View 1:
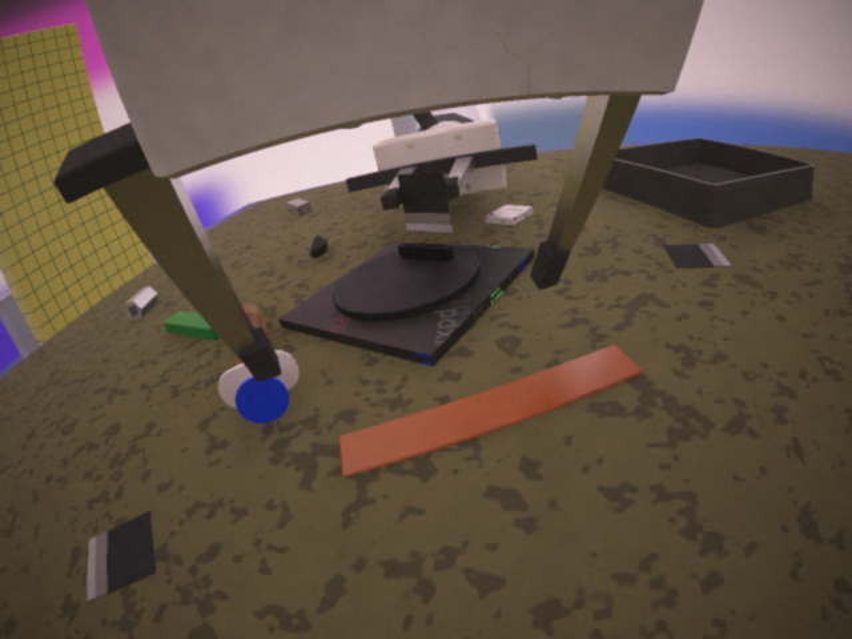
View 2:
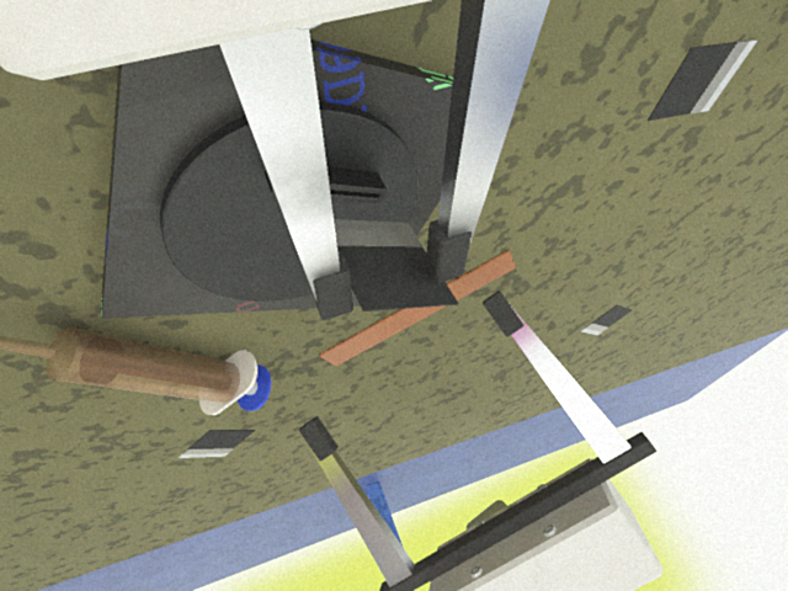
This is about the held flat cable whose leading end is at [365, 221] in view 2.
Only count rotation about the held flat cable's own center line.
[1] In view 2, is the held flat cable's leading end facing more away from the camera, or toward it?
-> away
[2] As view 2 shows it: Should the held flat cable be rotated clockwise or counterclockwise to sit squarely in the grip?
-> counterclockwise
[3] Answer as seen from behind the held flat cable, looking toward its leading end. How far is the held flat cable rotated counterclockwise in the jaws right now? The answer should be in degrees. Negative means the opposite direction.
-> -27
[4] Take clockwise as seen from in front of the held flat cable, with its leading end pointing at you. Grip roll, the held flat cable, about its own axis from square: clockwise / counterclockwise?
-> counterclockwise
